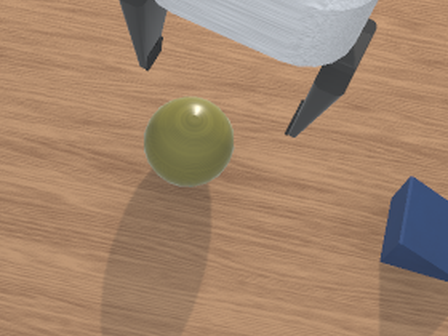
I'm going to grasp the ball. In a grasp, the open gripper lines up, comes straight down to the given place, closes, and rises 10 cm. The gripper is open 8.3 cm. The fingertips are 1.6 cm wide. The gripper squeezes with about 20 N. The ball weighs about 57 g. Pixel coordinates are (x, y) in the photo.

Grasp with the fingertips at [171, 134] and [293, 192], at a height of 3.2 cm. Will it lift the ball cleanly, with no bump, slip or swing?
No.
